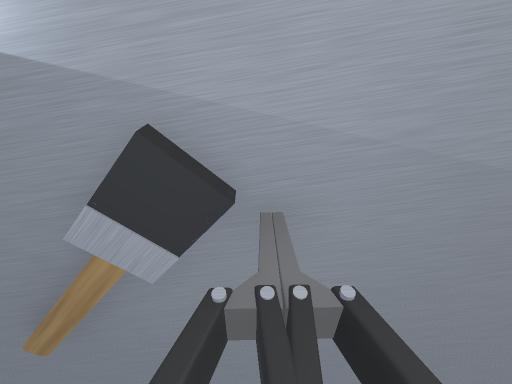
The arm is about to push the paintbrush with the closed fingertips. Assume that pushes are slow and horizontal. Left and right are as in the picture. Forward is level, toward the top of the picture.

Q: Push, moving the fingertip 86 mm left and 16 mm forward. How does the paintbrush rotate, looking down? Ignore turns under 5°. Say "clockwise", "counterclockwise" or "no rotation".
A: counterclockwise

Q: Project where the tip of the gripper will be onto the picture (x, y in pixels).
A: (87, 201)

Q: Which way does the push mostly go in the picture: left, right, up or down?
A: left

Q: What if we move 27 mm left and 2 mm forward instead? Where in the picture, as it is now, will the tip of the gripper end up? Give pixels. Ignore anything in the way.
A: (216, 224)

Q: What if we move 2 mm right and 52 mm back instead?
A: (270, 294)
